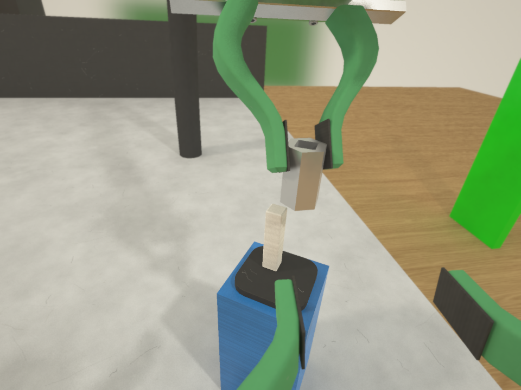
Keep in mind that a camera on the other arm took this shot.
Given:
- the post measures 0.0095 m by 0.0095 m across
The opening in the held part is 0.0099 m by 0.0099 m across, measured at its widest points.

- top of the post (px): (276, 209)
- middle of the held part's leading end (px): (299, 201)
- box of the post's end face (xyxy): [267, 203, 286, 214]
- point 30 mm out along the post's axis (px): (281, 159)
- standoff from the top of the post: 9 mm
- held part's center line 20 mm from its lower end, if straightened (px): (303, 166)
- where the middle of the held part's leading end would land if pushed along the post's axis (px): (297, 215)
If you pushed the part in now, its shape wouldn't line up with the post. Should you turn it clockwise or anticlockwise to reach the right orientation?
Turn it clockwise.
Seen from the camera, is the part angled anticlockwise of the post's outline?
Yes
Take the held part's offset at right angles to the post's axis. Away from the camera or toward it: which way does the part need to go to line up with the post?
away
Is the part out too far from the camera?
No
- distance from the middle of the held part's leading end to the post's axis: 12 mm
